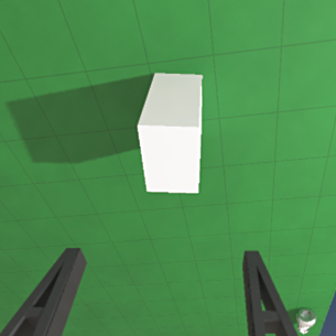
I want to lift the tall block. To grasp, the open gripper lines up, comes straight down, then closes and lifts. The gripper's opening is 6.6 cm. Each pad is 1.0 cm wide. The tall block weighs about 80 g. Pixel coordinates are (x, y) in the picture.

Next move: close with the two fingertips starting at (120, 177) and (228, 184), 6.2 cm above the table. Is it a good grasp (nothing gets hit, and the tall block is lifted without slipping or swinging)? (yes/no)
yes
